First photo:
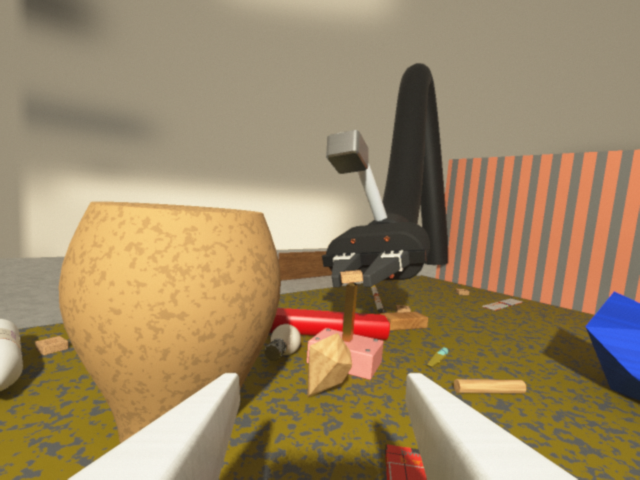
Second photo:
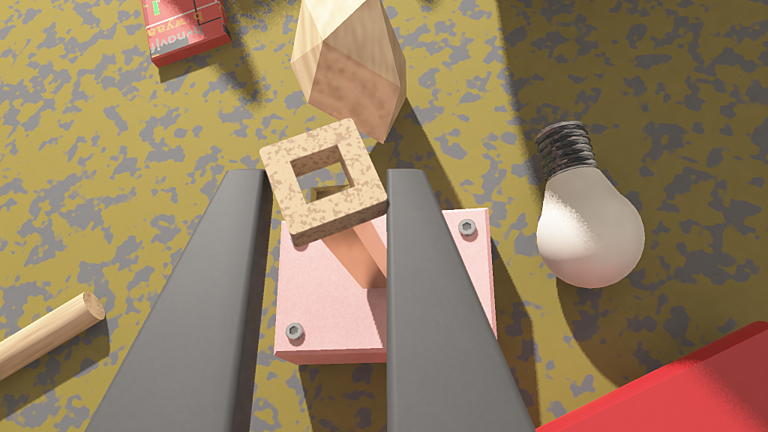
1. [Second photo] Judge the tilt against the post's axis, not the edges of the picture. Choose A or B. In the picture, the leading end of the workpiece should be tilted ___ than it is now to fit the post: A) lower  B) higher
B
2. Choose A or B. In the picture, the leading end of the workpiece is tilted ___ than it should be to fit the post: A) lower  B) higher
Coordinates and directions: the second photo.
A
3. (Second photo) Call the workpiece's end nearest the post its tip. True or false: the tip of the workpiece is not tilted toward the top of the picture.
True
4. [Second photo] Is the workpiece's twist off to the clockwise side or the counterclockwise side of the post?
counterclockwise
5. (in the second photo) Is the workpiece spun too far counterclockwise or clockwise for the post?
Counterclockwise
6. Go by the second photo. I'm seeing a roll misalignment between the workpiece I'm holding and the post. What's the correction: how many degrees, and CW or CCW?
22° CW
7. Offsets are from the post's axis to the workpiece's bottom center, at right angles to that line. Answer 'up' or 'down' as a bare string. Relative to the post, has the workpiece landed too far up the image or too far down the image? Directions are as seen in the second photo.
up
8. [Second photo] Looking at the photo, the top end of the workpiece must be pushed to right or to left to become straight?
left
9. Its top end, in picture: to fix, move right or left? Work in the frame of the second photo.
left
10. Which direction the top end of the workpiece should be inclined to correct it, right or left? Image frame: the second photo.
It should be inclined to the left.
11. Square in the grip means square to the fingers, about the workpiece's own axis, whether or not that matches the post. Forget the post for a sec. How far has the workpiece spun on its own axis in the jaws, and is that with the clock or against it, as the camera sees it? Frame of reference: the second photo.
22 degrees against the clock
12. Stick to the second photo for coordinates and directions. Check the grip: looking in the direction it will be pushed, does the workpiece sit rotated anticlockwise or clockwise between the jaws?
It sits rotated anticlockwise between the jaws.
